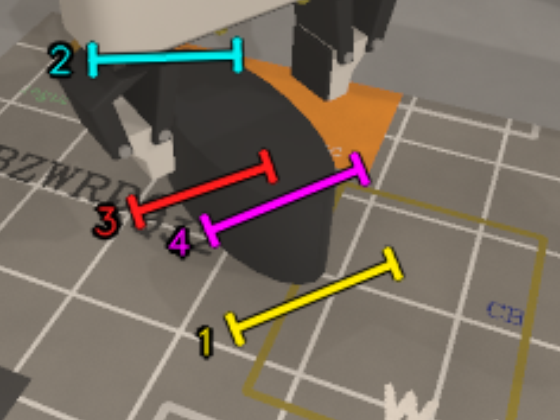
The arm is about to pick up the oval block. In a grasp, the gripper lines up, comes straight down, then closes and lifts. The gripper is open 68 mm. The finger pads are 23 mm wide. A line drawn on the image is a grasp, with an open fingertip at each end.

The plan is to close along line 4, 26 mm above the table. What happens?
It's held firmly, and lifts cleanly.
